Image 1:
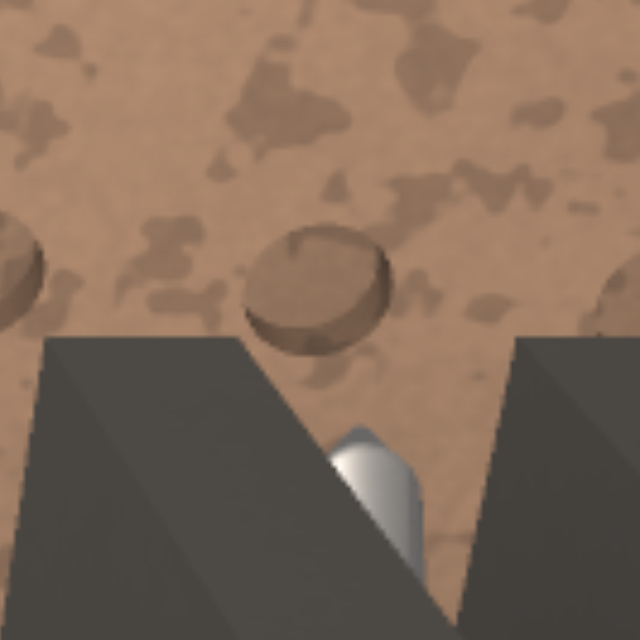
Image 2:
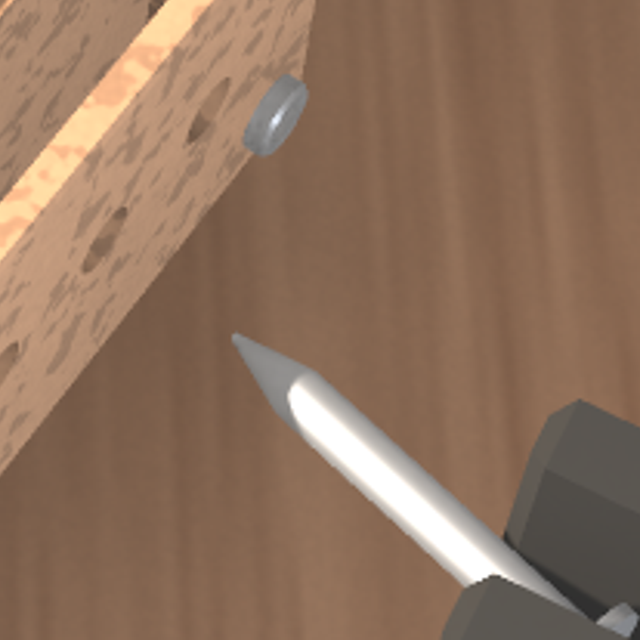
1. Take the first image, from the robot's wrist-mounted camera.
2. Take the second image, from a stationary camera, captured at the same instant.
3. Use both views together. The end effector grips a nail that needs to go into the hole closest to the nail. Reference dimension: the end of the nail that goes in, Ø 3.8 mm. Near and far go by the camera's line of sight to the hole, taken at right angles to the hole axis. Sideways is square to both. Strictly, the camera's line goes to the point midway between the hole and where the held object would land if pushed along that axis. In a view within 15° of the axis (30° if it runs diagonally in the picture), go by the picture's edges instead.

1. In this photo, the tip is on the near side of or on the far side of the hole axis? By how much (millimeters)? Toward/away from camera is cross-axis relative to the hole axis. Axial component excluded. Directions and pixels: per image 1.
0.5 mm to the far side

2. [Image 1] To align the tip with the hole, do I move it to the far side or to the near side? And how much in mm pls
0.5 mm to the near side

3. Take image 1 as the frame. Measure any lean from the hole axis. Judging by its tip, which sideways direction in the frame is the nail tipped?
Right

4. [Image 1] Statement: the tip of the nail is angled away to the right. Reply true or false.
true

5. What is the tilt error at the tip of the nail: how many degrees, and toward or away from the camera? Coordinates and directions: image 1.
5.9° away from the camera

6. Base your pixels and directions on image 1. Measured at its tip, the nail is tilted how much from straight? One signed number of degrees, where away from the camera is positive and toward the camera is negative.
+5.9°
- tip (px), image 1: x=360, y=432
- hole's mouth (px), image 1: x=318, y=291
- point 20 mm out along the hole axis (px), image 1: x=429, y=526
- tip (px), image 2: x=234, y=335
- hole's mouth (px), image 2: x=104, y=240
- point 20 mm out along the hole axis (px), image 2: x=353, y=400
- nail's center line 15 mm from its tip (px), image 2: x=398, y=485
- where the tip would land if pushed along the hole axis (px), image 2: x=101, y=249
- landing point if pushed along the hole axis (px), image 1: x=304, y=311

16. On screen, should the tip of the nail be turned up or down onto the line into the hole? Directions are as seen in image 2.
down

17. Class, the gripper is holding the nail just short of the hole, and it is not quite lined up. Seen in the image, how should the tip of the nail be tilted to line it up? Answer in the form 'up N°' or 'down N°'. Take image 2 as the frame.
down 9.1°
